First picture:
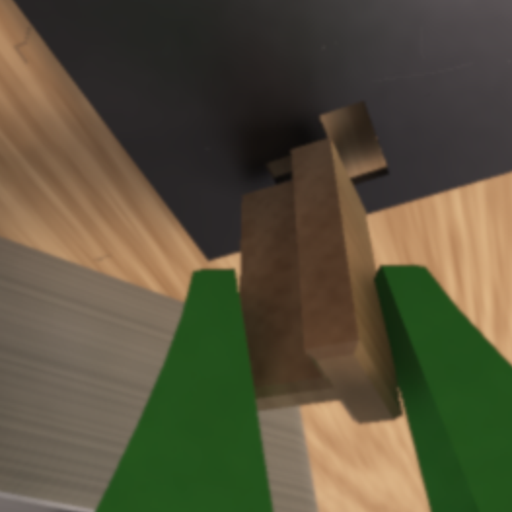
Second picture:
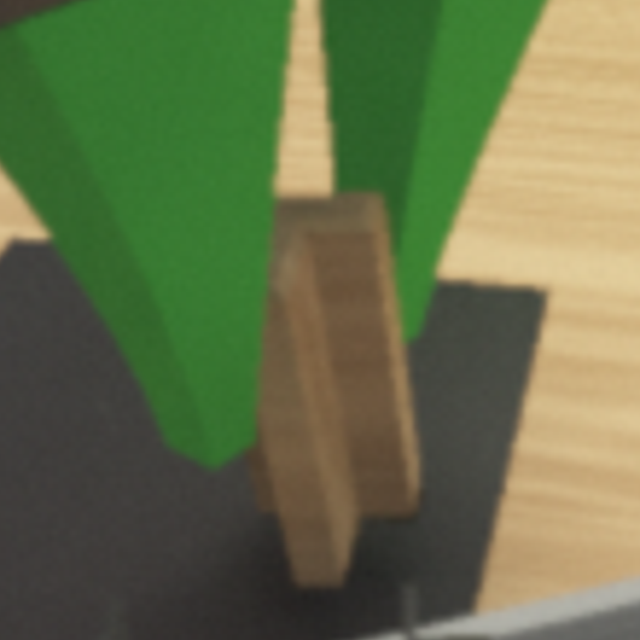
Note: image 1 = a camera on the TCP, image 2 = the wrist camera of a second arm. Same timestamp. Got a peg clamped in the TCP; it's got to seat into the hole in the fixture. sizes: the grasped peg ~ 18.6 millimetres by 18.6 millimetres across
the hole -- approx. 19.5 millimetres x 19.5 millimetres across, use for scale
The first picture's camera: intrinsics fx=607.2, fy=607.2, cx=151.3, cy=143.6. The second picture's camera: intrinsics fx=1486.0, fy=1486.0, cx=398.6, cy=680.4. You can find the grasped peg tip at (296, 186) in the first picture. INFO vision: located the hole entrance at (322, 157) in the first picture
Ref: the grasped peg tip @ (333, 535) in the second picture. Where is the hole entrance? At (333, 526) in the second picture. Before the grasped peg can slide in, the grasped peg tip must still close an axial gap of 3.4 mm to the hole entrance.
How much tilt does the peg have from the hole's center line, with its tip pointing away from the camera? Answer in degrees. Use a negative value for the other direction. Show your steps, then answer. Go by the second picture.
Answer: If it were straight, the peg would be seen about 52° from end-on
It's seen about 49° from end-on
Its tail end leans 52 - 49 = 3° towards the camera, so its tip points away from the camera
Answer: 3
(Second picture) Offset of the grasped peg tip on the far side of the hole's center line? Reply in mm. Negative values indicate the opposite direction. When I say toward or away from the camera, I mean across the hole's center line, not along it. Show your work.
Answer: The second picture: tip at (333, 535), hole at (333, 526)
The first picture: tip at (296, 186), hole at (322, 157)
Let g be the gap along the axis, d the offset away from the second picture's camera, and s the offset to the right in the second picture
s ≈ 0.0 mm
In the second picture it looks -1.0 mm out along the axis: 0.79 g + 0.61 d = -1.0
In the first picture it looks -5.8 mm across the axis (right is positive): 0.95 d + 0.33 s = -5.8
Solving: g = 3.4 mm, d = -6.1 mm
Answer: -6.1
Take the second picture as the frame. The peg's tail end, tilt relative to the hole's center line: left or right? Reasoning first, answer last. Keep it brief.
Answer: Tip at (333, 535)
30 mm back along its center line: (291, 319)
If it were straight, that would be at (325, 305)
The difference has a component of 34.5 px left
At about 9.7 px/mm, that's 34.5 / 9.7 = 3.6 mm
Its tail end leans asin(3.6 / 30) = 7° that way, so its tip points right
Answer: Left
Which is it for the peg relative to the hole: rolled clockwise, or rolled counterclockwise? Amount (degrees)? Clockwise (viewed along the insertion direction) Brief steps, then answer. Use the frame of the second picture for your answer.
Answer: Across its tip, its midline runs from (265, 534) to (402, 535)
Matched to the hole, that would run from (266, 532) to (402, 538)
So it's rolled about 3° counterclockwise
Answer: 3° counterclockwise
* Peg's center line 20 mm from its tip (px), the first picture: (302, 277)
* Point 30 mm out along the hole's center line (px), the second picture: (325, 305)
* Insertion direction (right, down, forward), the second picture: [0.00, 0.73, 0.69]
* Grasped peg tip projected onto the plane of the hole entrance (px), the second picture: (334, 558)
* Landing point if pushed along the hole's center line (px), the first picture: (293, 173)
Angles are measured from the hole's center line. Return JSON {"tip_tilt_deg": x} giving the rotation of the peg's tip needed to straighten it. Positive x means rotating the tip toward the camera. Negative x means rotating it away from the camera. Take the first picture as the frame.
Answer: {"tip_tilt_deg": 5}
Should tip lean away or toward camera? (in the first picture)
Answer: toward
